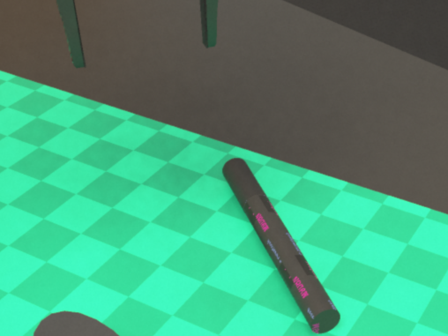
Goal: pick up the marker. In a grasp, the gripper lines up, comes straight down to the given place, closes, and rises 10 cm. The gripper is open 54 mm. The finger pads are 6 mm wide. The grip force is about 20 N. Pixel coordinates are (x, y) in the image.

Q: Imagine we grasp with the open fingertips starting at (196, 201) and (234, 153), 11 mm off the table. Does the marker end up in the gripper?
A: No
